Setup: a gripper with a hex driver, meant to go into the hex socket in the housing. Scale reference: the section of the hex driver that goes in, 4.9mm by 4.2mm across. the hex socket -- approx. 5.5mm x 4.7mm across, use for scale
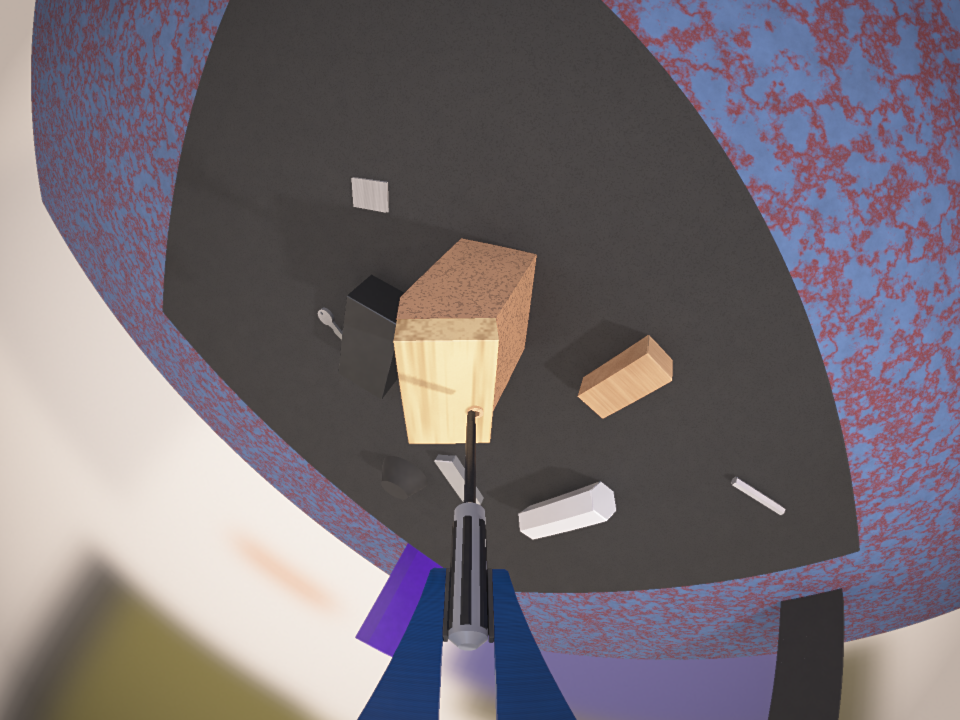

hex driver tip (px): (471, 413)
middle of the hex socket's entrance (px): (475, 414)
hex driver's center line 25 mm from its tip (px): (470, 443)
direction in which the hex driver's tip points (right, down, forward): [-0.01, -0.45, 0.89]
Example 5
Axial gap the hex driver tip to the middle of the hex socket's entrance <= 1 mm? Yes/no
no
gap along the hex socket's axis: 12.2 mm
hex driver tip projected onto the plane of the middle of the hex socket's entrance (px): (470, 396)
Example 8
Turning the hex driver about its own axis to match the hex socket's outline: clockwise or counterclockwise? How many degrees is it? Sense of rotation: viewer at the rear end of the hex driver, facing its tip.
Unclear from this view: somewhere between 16° clockwise and 26° counterclockwise. I'd look again from closer, or from another side.
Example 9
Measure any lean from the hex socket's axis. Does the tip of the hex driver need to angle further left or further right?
Further left
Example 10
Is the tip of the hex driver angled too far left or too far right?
Too far right
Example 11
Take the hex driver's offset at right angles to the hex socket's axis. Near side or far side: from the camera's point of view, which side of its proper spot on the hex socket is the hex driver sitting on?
Near side
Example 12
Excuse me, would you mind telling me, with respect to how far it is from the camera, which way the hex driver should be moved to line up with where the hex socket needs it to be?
Farther from the camera
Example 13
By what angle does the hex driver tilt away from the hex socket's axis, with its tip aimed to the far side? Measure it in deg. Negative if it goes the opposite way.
16
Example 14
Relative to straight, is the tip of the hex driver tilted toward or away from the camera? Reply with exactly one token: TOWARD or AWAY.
AWAY
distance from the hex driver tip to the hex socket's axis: 15.3 mm
